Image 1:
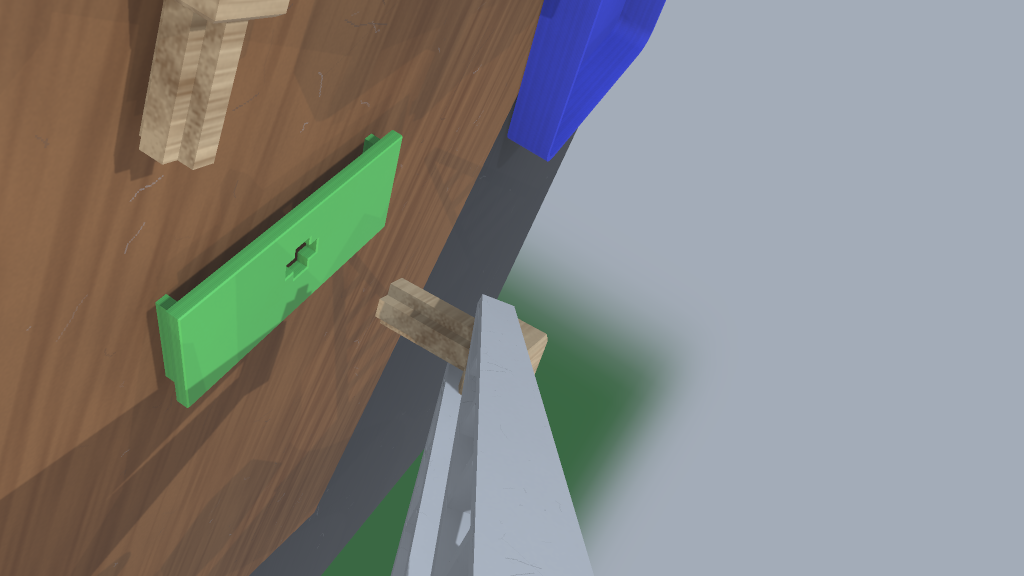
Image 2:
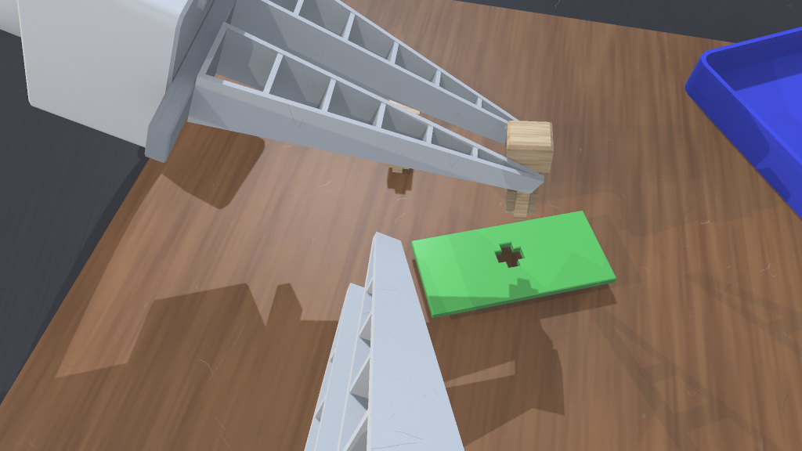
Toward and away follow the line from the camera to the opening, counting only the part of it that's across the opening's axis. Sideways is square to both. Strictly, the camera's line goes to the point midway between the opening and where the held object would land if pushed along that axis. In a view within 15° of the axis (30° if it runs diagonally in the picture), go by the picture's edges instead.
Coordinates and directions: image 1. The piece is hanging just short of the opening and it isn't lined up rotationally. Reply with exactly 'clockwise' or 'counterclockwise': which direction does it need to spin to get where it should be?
counterclockwise
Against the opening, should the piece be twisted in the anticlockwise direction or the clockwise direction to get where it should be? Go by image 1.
anticlockwise
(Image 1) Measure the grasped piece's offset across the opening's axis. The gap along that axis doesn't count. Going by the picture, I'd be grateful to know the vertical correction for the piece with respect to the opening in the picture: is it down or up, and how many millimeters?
Down, 3.3 mm
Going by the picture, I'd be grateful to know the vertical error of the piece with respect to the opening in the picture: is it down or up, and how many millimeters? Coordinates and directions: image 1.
Up, 3.3 mm
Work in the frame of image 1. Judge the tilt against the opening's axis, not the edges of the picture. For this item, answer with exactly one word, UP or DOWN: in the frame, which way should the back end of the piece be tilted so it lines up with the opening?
DOWN
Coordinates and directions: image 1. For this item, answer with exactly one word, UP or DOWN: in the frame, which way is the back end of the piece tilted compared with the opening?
UP
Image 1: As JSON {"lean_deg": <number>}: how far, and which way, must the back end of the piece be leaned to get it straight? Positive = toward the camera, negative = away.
{"lean_deg": -9}
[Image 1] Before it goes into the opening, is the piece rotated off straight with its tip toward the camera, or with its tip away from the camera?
It's rotated with its tip away from the camera.
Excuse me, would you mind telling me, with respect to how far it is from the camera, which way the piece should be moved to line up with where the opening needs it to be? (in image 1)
Farther from the camera
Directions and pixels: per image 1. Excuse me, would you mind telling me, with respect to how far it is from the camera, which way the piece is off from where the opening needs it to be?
Too near the camera
